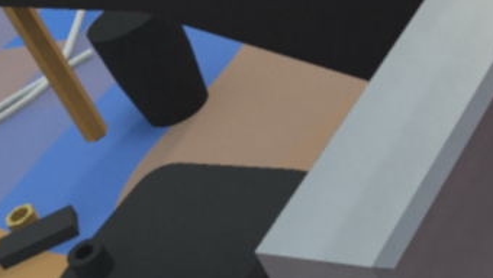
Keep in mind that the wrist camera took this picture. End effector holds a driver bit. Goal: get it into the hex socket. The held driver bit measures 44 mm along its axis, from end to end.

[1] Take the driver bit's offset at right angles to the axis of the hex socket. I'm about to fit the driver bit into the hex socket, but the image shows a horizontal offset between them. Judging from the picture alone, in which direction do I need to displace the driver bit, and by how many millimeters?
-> Left, 13.5 mm.

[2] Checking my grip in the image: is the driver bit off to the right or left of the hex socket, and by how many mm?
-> Right, 13.5 mm

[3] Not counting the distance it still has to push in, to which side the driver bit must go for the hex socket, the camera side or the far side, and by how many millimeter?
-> To the far side, 14.5 mm.

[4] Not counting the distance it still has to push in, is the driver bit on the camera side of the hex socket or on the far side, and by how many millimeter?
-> On the camera side, 14.5 mm.
